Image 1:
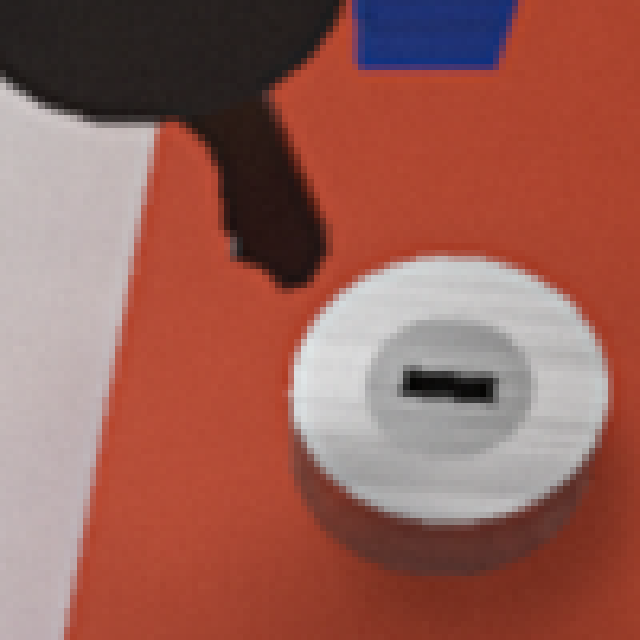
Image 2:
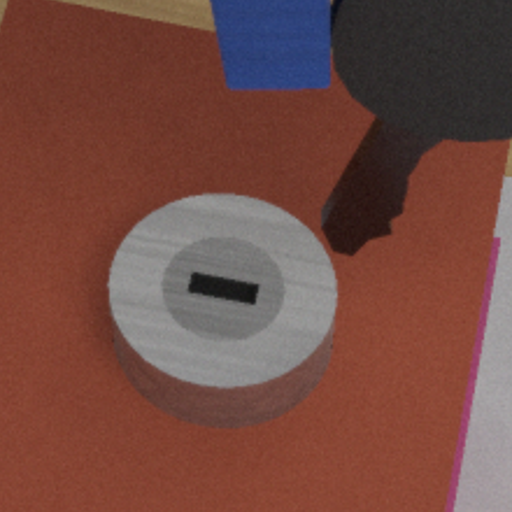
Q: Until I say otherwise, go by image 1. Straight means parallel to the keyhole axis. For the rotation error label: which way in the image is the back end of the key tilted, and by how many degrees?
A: Left, 17°
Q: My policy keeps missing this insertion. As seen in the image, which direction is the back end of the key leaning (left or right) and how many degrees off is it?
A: Left, 17 degrees
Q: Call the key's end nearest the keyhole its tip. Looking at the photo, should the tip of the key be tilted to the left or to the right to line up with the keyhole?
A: To the left.
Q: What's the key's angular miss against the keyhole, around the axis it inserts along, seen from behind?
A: 10 degrees counterclockwise
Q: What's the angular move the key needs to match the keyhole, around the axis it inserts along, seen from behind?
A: 10 degrees clockwise
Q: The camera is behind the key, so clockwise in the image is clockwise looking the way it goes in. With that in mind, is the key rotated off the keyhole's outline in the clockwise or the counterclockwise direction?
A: It's rotated off in the counterclockwise direction.
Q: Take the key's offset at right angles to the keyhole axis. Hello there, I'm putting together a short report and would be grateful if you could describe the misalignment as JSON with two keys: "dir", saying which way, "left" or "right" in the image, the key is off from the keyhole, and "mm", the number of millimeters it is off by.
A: {"dir": "left", "mm": 11.9}
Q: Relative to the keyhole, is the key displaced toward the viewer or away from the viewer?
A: Away from the viewer
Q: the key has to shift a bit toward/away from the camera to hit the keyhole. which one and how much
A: toward, 0.8 mm
